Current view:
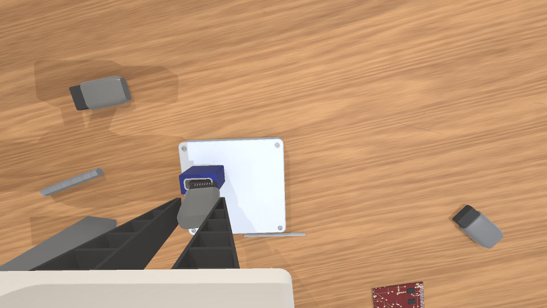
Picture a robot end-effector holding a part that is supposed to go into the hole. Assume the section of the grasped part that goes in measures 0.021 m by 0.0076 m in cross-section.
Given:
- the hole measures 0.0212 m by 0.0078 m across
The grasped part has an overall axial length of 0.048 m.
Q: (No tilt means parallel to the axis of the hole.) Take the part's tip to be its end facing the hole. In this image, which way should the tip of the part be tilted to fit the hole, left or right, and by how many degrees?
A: Right, 12 degrees
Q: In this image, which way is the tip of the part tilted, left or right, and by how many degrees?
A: Left, 12 degrees
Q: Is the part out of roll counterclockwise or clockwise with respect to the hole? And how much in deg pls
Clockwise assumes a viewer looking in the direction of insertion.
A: clockwise, 1°
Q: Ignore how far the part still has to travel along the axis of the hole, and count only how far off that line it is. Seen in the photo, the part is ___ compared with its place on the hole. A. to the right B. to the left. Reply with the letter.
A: A
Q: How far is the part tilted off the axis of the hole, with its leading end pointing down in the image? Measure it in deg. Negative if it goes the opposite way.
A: -6
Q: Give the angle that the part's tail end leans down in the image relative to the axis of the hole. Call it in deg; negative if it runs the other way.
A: 6
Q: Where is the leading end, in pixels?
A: [204, 187]
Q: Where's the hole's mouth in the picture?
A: [198, 184]
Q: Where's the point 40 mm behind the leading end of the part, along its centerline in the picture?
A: [198, 214]
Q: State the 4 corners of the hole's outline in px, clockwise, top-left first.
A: [184, 179], [210, 179], [211, 188], [185, 189]
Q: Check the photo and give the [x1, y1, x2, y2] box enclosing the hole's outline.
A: [184, 179, 211, 189]
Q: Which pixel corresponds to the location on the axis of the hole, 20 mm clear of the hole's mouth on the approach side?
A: [189, 193]
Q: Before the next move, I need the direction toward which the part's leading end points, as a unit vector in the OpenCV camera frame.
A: [-0.19, -0.30, 0.93]
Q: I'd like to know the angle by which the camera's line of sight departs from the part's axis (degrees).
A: 25°
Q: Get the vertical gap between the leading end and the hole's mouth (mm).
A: 5.0 mm
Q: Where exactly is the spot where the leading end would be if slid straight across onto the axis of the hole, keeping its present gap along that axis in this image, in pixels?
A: [196, 186]
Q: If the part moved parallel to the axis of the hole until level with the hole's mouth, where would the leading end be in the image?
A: [206, 185]
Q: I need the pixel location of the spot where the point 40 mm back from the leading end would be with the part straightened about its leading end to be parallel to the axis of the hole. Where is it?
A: [184, 209]
